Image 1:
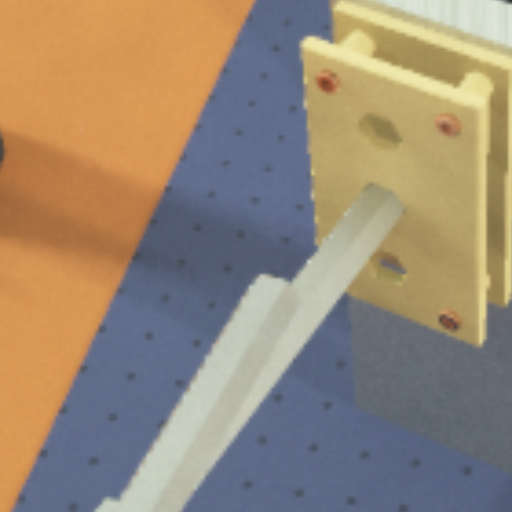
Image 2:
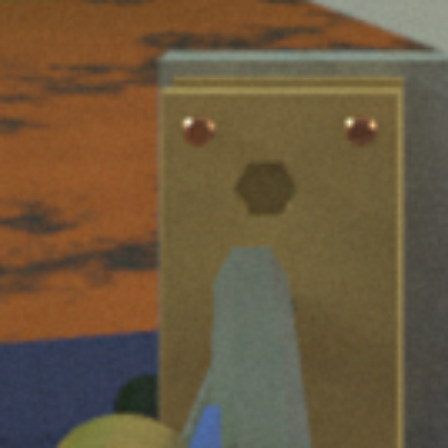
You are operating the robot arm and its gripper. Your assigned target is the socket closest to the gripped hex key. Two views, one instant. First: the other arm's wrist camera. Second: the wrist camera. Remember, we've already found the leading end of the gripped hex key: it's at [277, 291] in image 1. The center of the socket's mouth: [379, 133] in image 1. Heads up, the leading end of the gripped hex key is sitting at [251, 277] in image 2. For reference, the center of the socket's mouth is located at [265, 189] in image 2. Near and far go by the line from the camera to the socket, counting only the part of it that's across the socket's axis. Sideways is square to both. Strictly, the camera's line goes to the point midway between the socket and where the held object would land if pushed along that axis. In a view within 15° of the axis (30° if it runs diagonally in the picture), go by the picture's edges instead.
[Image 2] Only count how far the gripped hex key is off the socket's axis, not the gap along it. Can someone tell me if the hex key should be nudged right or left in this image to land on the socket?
It should be nudged left.
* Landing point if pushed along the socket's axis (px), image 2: [278, 209]
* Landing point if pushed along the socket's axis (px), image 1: [389, 149]

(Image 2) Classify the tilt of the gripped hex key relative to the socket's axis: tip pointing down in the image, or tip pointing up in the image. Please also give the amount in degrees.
0°

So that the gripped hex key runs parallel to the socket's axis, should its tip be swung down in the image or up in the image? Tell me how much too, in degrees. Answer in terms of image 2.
0°

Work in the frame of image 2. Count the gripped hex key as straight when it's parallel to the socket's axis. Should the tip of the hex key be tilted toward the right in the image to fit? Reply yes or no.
yes

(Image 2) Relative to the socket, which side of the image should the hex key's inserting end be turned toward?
Right
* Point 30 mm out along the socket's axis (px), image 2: [239, 244]
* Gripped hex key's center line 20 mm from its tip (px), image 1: [216, 393]
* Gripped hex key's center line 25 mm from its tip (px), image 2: [254, 344]

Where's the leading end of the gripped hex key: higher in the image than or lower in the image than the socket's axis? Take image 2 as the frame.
Lower

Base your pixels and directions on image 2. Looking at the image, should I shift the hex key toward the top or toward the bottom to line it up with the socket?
Shift it toward the top of the image.
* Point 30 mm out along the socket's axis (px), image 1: [281, 255]

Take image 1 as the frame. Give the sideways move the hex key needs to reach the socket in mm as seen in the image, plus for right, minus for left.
-2.9 mm

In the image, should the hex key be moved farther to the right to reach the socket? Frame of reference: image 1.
No

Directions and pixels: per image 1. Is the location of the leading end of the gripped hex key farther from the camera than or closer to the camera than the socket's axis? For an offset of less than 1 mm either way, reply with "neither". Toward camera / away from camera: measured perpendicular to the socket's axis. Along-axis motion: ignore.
Farther
